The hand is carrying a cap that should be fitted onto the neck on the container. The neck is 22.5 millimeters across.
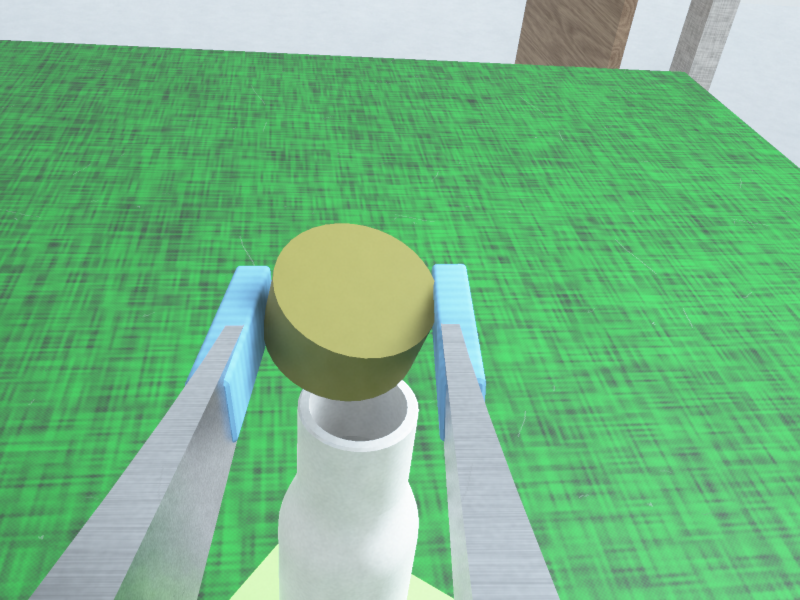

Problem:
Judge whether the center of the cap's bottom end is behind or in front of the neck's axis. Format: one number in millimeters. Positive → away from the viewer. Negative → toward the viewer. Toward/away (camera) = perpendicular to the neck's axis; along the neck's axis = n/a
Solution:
2.8
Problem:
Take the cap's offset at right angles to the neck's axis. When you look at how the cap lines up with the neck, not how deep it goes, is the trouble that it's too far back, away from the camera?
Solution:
Yes
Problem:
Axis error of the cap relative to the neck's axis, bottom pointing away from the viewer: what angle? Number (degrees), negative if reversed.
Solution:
14.9
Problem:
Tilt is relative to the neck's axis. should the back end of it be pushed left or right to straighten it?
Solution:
left
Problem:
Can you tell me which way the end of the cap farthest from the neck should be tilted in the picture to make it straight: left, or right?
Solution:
Left
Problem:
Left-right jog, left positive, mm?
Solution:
-4.1 mm
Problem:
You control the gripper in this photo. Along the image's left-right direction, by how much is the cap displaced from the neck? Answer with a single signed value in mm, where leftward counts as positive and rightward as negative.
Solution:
+4.1 mm
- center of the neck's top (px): [358, 403]
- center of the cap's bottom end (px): [340, 333]
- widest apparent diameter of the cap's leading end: 155 px
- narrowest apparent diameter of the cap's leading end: 125 px
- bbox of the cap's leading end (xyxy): [262, 273, 414, 401]
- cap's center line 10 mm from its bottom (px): [352, 300]
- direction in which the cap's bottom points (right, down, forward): [-0.26, 0.59, 0.76]
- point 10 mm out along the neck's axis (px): [361, 364]
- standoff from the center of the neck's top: 14.4 mm
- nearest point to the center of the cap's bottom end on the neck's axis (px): [363, 345]
